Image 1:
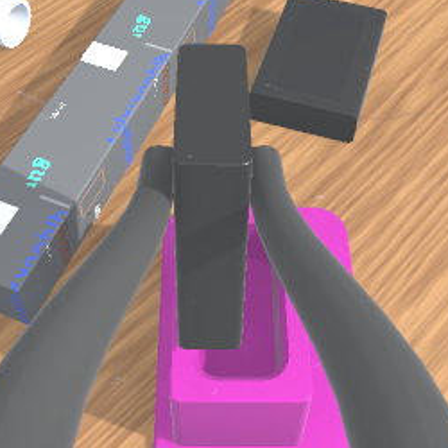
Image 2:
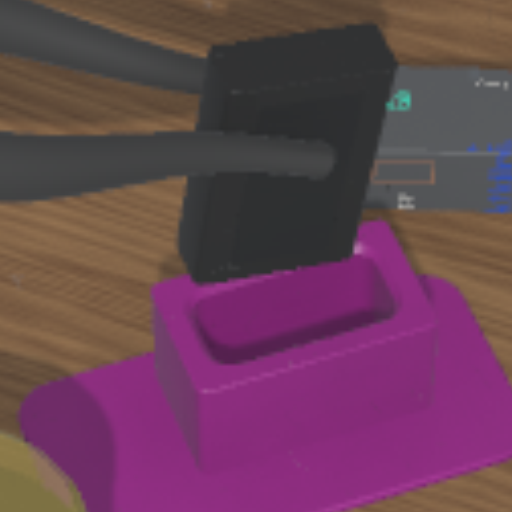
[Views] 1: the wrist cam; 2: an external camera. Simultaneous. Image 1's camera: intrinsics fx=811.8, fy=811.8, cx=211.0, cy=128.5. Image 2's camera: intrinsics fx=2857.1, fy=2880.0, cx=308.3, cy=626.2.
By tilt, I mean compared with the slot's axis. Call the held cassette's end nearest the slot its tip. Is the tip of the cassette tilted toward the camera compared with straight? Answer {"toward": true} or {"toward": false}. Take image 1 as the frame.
{"toward": true}
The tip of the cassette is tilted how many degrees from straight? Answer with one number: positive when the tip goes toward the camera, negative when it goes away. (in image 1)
+8.9°
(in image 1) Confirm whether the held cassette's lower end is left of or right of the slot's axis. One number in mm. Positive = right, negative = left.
-7
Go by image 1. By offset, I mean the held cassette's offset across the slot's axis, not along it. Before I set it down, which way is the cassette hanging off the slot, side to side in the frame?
Left
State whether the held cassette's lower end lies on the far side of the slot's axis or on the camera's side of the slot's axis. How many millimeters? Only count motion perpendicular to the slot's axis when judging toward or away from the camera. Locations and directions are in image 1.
camera's side, 4 mm
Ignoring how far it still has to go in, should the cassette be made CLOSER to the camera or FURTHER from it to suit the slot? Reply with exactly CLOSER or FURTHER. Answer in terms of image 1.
FURTHER
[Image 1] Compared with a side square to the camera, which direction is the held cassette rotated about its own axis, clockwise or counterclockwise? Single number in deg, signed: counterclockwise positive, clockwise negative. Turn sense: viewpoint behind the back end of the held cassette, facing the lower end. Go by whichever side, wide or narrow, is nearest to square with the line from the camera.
+0.6
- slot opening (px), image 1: (238, 291)
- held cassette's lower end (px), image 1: (209, 282)
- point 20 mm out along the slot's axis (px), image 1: (240, 248)
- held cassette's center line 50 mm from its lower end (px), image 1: (212, 119)
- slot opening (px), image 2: (294, 303)
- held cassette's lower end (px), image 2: (264, 249)
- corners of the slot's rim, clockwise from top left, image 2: (185, 297), (368, 244), (402, 309), (216, 364)
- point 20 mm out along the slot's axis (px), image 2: (294, 241)
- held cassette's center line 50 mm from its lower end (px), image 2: (299, 76)
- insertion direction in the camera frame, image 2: [-0.01, 0.56, 0.83]
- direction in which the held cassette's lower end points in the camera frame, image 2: [-0.16, 0.59, 0.79]
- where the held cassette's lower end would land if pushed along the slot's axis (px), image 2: (264, 285)
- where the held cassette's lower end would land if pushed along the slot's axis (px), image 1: (209, 306)
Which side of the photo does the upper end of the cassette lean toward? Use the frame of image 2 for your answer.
The right.
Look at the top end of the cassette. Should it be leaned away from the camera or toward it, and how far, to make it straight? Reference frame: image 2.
Toward the camera, 2.6 degrees
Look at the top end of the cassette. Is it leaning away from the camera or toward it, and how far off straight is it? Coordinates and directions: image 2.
Away from the camera, 2.6 degrees
